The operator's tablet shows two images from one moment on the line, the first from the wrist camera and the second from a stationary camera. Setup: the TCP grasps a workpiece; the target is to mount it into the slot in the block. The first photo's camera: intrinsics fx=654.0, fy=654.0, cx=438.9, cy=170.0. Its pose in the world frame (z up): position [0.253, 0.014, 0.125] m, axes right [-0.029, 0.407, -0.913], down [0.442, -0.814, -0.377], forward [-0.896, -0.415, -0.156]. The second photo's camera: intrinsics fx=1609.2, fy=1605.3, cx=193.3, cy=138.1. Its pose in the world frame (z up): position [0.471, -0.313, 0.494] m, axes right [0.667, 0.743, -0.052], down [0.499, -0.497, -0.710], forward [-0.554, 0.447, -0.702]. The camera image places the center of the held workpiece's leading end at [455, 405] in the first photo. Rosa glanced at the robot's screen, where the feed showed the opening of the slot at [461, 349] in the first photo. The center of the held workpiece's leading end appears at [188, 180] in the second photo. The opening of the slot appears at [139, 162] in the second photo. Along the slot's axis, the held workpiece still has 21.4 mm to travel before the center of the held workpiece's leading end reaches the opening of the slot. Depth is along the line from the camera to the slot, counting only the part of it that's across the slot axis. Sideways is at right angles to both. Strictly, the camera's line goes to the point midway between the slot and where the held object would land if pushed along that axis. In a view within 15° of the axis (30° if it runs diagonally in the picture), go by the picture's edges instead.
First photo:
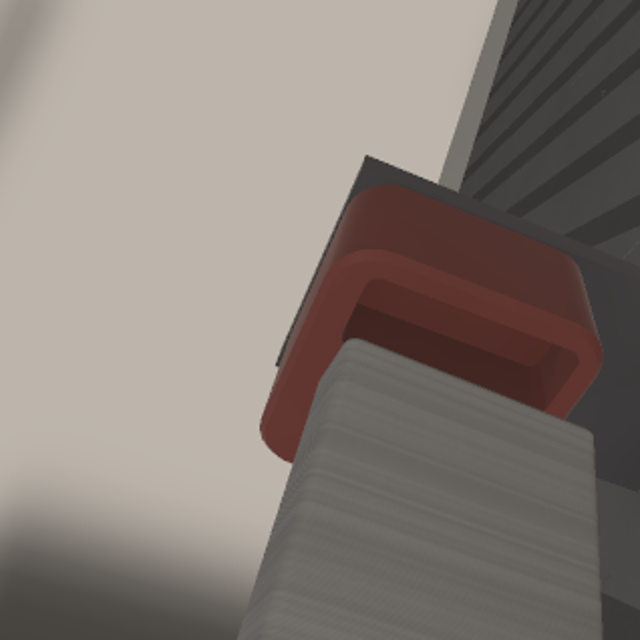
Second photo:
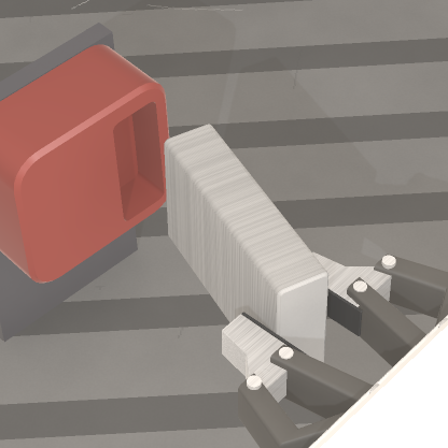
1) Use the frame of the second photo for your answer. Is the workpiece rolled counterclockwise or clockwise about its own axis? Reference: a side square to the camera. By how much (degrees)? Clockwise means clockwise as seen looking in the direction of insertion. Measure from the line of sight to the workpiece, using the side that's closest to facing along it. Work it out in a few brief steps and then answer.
Across its tip, its midline runs from [167, 188] to [209, 172]
Square to the camera, that would run from [169, 194] to [207, 166]
So it's rolled about 24° clockwise
So: Clockwise, 24 degrees

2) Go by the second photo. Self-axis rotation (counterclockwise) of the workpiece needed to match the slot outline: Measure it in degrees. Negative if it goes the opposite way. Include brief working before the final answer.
Across its tip, its midline runs from [167, 188] to [209, 172]
Matched to the slot, that would run from [167, 189] to [209, 171]
So it's rolled about 2° clockwise
So: 2

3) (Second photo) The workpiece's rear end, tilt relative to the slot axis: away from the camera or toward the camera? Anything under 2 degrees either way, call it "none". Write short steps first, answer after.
If it were straight, the workpiece would be seen about 57° from end-on
It's seen about 50° from end-on
Its rear end leans 57 - 50 = 7° toward the camera, so its tip points away from the camera
So: Toward

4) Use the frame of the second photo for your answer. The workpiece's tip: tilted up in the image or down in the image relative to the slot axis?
Up

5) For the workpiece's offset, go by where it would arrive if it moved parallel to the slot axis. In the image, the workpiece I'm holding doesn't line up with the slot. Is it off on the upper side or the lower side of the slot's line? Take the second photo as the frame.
upper
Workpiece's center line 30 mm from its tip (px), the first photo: [431, 589]
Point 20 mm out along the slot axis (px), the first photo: [461, 422]
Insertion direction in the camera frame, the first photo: [0.03, -0.44, 0.90]
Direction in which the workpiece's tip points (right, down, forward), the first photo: [0.14, -0.63, 0.77]
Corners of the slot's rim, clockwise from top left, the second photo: [112, 126], [155, 98], [164, 196], [124, 223]
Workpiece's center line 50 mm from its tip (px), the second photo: [258, 273]
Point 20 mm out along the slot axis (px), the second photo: [176, 191]
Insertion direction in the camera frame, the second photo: [-0.67, -0.50, 0.55]
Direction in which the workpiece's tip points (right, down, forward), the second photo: [-0.46, -0.60, 0.65]
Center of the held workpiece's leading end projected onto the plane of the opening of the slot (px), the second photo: [148, 149]
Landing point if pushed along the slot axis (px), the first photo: [456, 328]

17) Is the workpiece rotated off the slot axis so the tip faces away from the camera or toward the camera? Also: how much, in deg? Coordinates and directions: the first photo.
Toward, 13 degrees
